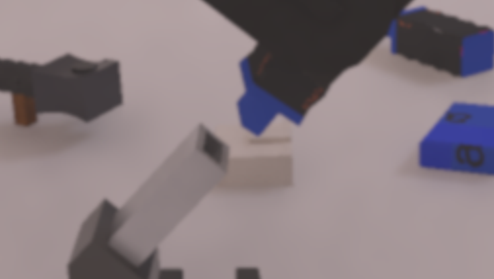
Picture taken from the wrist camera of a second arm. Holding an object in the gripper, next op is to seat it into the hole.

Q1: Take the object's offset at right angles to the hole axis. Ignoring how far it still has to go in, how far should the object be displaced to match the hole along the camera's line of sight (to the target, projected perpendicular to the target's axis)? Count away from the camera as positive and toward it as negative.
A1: -2.5 mm
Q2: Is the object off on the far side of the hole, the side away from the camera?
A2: Yes
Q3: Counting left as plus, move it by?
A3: 0.9 mm
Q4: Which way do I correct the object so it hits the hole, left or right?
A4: left
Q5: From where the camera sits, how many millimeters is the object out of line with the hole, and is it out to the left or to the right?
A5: 0.9 mm, to the right
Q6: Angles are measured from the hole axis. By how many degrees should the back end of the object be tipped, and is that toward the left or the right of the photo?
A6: 4°, toward the right.
